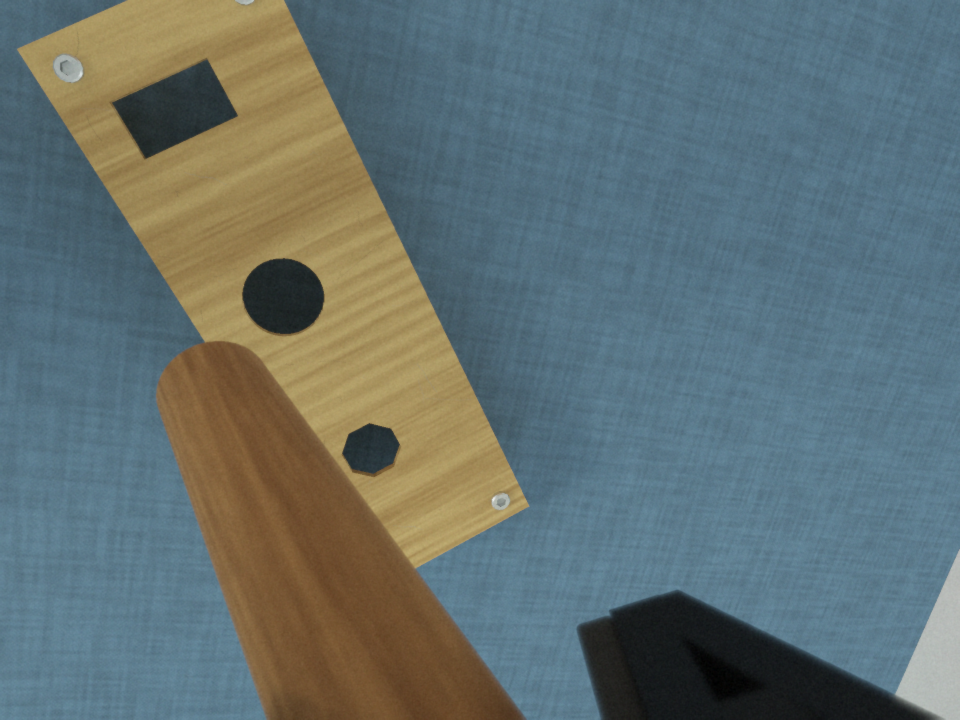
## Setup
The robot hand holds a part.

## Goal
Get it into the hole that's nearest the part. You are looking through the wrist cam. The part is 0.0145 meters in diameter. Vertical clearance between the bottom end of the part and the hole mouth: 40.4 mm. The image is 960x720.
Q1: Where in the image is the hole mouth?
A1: [283, 297]
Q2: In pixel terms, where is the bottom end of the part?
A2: [212, 385]
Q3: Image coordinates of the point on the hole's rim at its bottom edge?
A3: [287, 336]
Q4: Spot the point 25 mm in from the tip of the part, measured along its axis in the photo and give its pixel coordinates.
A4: [261, 476]
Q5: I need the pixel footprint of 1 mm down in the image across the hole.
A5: 5.1
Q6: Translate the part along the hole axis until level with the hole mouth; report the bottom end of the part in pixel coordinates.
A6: [237, 318]
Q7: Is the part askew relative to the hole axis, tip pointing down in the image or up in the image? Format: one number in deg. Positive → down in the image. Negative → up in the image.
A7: -7
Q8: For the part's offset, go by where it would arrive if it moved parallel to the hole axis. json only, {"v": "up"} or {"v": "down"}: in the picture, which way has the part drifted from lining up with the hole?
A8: {"v": "down"}
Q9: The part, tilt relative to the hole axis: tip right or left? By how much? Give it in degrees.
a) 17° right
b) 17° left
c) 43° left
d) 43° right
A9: b
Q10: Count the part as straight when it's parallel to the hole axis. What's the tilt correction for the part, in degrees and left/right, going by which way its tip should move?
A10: 17° right
